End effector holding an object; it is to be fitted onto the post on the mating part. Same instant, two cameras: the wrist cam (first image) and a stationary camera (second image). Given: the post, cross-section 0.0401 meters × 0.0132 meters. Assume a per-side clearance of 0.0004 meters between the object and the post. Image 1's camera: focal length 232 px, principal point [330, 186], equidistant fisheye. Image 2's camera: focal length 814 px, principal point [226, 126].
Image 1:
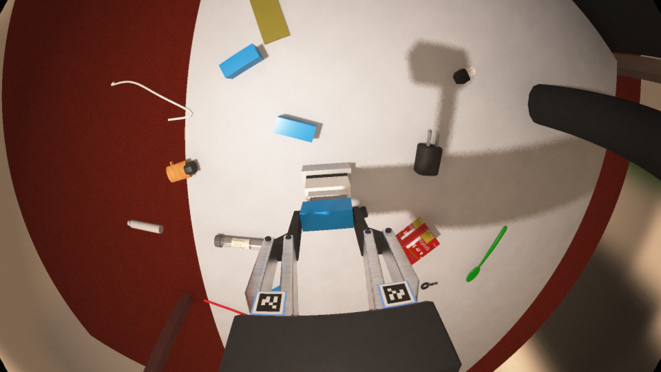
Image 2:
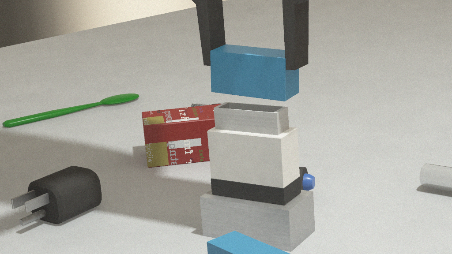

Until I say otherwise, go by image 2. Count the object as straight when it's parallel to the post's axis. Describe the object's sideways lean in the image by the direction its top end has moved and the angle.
Right, 3°

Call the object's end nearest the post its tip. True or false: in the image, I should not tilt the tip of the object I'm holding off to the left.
True

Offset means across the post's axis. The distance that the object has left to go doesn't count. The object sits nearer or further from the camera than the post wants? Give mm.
Further, 1.9 mm.

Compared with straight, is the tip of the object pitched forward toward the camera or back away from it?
The tip is pitched back away from the camera.

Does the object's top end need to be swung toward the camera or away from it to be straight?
The top end needs to be swung away from the camera.

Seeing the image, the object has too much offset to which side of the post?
The right
